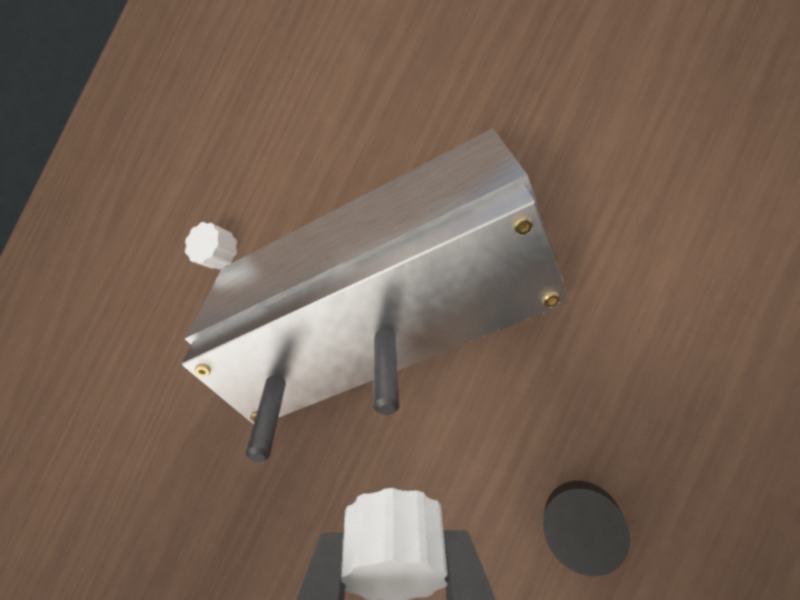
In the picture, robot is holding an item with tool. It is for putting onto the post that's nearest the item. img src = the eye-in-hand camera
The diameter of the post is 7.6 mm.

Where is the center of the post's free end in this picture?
[386, 410]
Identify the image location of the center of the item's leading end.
[394, 513]
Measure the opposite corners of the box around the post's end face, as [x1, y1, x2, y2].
[378, 404, 394, 415]
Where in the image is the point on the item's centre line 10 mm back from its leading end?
[394, 564]
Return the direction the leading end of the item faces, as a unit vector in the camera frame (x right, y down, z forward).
[-0.02, -0.62, 0.78]
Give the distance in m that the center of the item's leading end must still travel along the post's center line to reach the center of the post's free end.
0.0340 m
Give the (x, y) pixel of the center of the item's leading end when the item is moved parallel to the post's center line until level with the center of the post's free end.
[390, 391]
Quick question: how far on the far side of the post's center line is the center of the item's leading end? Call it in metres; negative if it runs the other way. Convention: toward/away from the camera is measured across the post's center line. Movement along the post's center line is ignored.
-0.0079
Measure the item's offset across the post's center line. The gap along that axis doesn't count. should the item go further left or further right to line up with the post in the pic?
further left
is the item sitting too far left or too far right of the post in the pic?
too far right
